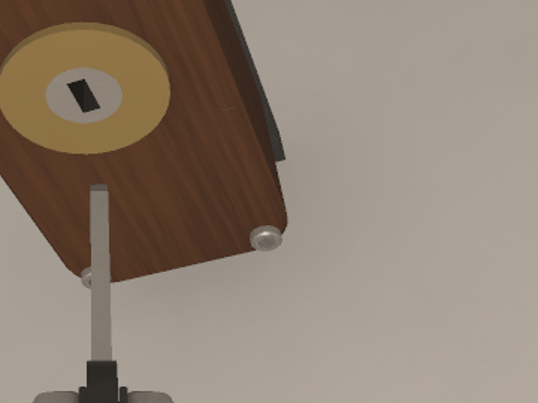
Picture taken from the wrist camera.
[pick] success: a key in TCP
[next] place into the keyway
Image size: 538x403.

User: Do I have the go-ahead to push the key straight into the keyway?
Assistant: Not yet. Swing the key's rear end 2° closer to the camera, pivoting on its tip. Roll it 21° counterclockwise, as seen from its rear end. Move the key 3 mm left and 6 mm closer to the camera. Then push it straight in.
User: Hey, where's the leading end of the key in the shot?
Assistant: (99,188)
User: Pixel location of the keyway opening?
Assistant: (83,96)
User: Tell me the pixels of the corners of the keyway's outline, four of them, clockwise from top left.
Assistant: (66,83), (84,78), (100,108), (83,113)
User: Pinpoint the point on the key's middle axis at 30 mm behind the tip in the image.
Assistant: (101,375)
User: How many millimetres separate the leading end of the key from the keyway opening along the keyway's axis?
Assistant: 14 mm
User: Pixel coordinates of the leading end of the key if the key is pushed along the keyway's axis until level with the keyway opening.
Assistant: (98,123)
